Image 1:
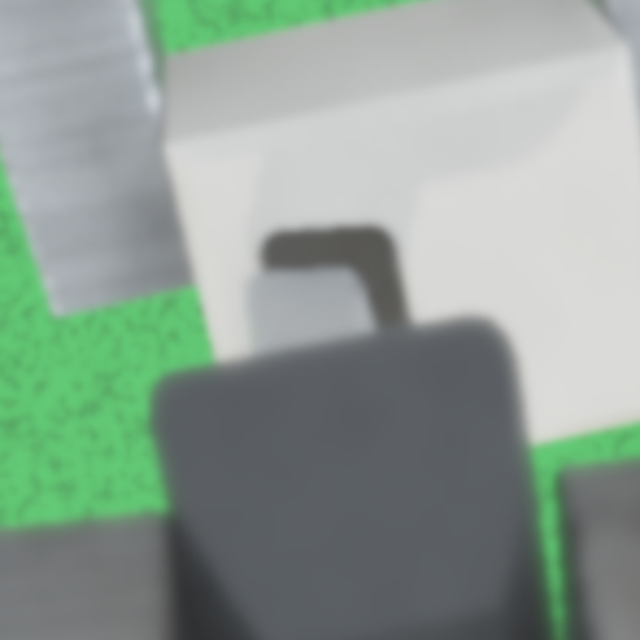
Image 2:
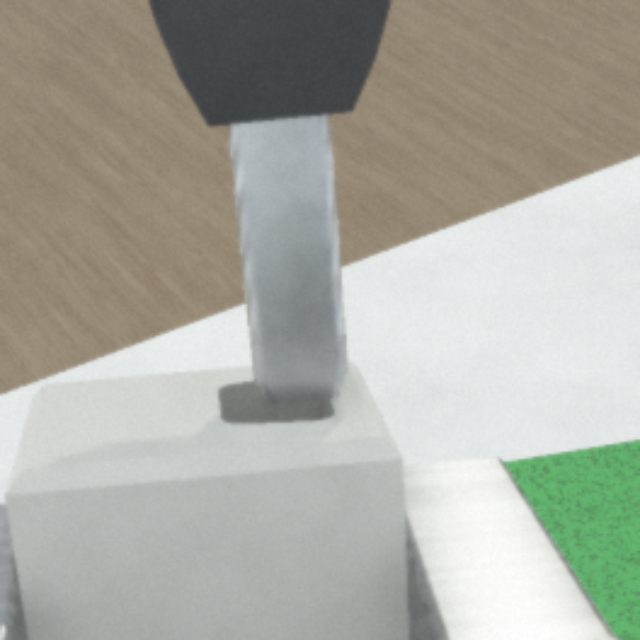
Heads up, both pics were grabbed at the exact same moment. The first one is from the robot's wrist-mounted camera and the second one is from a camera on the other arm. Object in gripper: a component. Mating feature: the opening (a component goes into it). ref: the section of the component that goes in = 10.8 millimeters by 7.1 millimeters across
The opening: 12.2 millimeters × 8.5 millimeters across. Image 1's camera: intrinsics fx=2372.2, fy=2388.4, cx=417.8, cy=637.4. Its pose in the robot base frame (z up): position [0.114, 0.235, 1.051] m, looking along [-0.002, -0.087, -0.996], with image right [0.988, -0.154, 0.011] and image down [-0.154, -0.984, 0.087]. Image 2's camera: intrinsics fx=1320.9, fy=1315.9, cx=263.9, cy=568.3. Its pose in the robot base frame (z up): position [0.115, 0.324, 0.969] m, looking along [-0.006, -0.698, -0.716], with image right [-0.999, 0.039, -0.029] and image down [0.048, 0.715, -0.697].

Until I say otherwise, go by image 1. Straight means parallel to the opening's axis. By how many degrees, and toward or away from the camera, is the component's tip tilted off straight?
4 degrees, toward the camera.
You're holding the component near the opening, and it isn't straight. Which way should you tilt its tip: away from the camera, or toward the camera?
away
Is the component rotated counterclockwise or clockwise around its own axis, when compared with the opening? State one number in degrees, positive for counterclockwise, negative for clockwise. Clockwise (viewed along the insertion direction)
-2
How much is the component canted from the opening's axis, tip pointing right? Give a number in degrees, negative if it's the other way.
-1
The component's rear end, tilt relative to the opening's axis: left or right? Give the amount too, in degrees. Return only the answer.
Right, 1°
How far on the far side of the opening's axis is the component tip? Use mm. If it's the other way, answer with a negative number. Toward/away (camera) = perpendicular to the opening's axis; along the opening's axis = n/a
0.8
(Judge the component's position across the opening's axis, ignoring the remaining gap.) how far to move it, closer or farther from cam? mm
closer, 0.8 mm
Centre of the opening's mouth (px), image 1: [341, 315]
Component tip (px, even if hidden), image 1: [309, 336]
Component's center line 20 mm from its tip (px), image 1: [341, 474]
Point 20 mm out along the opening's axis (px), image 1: [366, 429]
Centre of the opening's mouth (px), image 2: [273, 399]
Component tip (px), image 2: [300, 388]
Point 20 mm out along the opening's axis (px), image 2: [254, 133]
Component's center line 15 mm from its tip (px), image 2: [282, 193]
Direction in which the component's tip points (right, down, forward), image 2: [0.10, 0.93, 0.36]
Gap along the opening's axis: 0.4 mm
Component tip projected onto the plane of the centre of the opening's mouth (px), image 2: [300, 394]
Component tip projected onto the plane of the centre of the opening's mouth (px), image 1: [309, 333]
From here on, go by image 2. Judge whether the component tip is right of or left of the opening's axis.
Right
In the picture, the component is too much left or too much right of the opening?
Too much right
